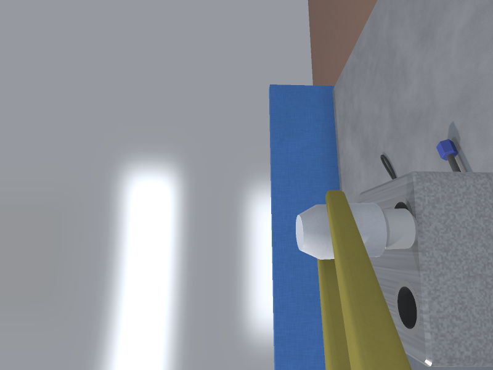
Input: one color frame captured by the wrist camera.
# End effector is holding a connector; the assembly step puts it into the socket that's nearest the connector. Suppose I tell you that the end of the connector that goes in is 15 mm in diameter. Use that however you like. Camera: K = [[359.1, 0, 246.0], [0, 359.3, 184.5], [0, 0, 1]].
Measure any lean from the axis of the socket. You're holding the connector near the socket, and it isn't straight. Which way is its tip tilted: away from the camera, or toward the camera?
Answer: away

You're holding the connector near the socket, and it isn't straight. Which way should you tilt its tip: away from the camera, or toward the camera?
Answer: toward

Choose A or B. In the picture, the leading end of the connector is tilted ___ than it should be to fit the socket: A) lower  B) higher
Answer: B

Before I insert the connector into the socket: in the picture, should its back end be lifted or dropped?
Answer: Lifted

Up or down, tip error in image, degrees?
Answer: Up 3°

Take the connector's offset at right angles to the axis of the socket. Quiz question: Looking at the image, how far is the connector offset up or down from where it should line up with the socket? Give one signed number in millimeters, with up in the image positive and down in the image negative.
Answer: -3 mm

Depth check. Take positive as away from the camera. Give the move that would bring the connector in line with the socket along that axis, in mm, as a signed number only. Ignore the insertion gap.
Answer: +11

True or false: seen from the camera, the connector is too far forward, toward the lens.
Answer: True

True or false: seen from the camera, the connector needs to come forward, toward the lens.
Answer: False
